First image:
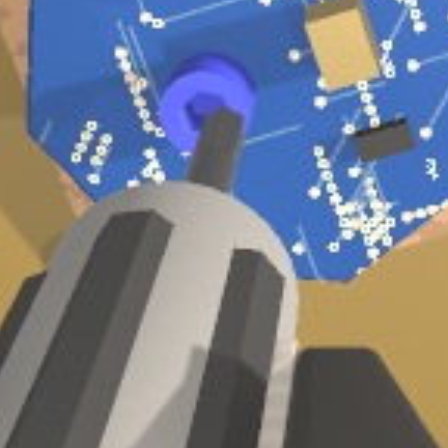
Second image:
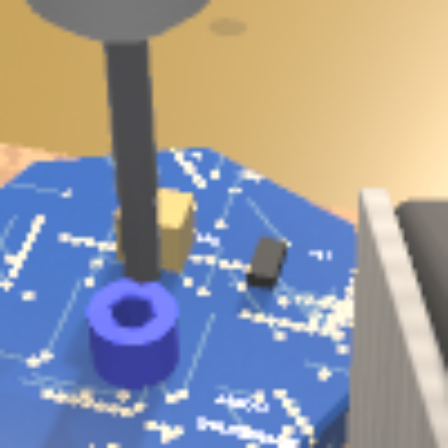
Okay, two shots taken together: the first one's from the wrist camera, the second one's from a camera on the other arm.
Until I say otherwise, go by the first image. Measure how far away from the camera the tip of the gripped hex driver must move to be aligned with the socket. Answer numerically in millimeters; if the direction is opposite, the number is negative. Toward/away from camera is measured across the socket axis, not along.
0.8

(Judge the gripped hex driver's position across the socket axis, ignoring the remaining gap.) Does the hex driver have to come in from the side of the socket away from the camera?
No

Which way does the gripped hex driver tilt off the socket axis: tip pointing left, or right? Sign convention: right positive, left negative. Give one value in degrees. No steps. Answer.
0

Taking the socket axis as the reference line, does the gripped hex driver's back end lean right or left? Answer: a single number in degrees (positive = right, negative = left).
0

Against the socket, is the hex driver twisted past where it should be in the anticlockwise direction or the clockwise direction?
clockwise

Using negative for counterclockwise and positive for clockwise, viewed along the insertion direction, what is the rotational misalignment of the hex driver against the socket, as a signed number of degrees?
+18°

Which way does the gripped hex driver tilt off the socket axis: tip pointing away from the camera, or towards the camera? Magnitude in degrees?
1° away
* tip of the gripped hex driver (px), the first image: (225, 125)
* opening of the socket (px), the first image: (204, 115)
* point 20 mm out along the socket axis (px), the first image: (175, 205)
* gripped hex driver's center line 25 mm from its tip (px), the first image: (189, 243)
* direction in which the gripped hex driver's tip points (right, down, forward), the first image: [0.00, -0.26, 0.96]
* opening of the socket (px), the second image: (132, 311)
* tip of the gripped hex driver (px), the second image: (143, 272)
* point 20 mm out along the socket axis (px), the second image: (121, 145)
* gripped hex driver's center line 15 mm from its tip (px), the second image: (134, 147)
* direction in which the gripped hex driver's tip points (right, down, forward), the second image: [0.08, 0.86, 0.50]
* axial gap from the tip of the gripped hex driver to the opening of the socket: 3.0 mm
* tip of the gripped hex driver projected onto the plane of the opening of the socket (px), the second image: (144, 296)
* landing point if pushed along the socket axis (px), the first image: (228, 113)
